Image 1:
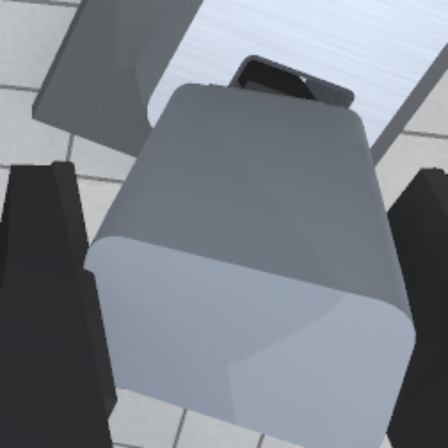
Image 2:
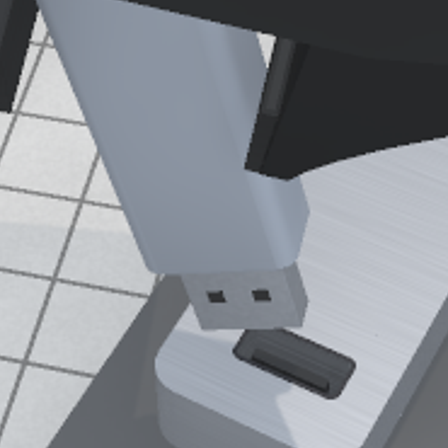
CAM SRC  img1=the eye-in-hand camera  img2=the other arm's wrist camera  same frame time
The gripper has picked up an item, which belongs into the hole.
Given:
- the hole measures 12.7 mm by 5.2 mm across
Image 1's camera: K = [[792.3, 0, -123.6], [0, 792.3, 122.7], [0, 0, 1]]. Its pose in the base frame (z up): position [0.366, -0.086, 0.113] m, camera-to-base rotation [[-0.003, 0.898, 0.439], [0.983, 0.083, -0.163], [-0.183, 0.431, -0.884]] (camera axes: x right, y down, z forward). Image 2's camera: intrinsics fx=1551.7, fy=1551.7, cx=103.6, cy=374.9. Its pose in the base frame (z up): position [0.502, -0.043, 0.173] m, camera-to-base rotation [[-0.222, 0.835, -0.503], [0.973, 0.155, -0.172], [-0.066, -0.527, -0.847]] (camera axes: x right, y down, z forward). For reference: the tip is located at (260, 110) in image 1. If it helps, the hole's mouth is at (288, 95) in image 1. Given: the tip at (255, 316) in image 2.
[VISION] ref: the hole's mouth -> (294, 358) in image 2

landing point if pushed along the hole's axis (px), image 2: (254, 348)
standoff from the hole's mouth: 7 mm
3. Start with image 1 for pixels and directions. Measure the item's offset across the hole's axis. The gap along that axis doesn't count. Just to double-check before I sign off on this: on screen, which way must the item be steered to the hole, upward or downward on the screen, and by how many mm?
Downward, 1 mm
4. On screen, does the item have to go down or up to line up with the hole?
Down
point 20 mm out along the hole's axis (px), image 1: (345, 176)
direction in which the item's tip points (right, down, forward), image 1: [0.45, -0.27, 0.85]
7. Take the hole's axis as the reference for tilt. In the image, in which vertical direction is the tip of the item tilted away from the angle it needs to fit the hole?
Down
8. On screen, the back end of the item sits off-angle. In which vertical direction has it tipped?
Up
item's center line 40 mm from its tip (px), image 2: (154, 35)
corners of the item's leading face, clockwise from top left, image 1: (208, 82), (325, 101), (315, 140), (201, 119)
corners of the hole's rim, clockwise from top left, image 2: (256, 321), (353, 363), (333, 397), (235, 353)
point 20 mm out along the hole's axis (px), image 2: (301, 257)
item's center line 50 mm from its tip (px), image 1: (228, 329)
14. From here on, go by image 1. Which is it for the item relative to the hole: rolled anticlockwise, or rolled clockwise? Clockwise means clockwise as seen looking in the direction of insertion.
anticlockwise
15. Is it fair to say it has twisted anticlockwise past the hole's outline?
Yes
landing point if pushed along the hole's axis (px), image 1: (247, 87)
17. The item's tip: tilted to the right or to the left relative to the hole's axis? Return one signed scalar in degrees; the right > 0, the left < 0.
16
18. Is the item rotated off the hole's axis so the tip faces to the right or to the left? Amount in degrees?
right, 16°
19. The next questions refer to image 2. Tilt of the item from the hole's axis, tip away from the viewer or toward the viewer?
toward
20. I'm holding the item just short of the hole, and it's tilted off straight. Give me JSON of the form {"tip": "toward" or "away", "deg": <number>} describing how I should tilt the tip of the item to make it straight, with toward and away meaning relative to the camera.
{"tip": "away", "deg": 10}
